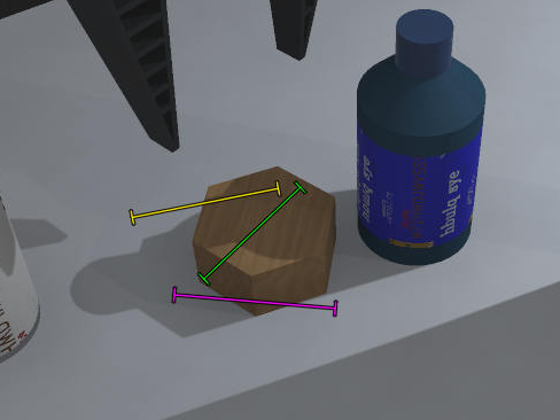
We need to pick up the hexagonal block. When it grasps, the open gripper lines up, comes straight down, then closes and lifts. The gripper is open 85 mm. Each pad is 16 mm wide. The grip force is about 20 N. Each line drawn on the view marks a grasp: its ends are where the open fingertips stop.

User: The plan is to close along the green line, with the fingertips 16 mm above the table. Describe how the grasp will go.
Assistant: It's held firmly, and lifts cleanly.
